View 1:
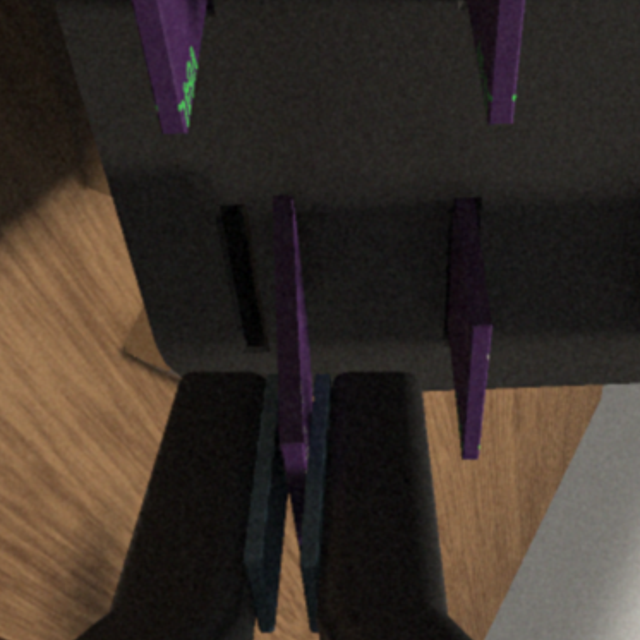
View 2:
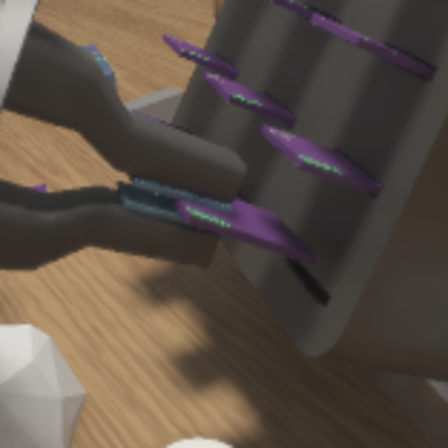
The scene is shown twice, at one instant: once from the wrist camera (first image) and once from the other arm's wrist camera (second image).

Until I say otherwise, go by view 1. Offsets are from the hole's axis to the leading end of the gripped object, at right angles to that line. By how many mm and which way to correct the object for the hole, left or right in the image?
5.6 mm left
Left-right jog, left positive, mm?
5.6 mm
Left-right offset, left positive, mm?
-5.6 mm
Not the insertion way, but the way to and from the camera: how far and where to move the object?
6.7 mm farther from the camera
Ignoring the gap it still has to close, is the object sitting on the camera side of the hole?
Yes
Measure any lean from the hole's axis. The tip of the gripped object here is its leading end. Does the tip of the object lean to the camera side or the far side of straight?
It leans to the camera side, by 2°.
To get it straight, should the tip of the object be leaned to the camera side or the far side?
Lean it 2° to the far side.
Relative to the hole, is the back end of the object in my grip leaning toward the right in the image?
Yes
